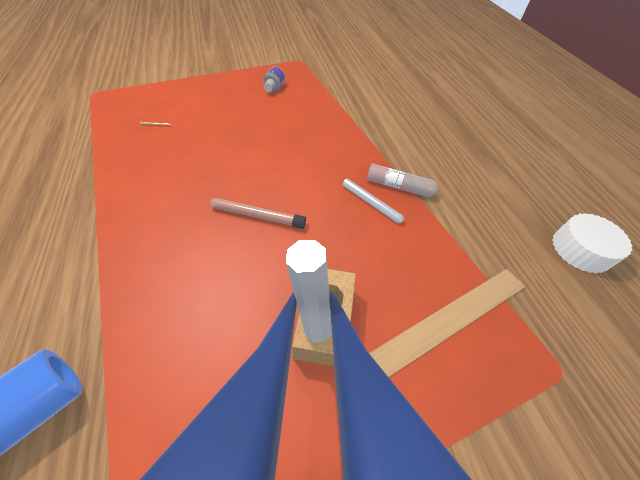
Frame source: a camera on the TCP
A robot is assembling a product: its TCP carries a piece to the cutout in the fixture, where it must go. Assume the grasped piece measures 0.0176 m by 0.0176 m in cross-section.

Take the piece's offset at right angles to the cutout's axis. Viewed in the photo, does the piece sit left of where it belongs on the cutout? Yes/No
Yes
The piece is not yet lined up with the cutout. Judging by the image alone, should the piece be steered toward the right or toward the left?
Toward the right
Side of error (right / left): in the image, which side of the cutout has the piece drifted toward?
Left
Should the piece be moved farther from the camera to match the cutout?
Yes
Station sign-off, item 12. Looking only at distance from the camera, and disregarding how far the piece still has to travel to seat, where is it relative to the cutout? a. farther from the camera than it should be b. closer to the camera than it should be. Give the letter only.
b
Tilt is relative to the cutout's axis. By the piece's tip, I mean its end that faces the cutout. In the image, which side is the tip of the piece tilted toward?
Right
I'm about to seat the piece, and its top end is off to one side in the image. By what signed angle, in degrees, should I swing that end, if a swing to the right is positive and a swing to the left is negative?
7°
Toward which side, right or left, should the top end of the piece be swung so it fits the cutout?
right
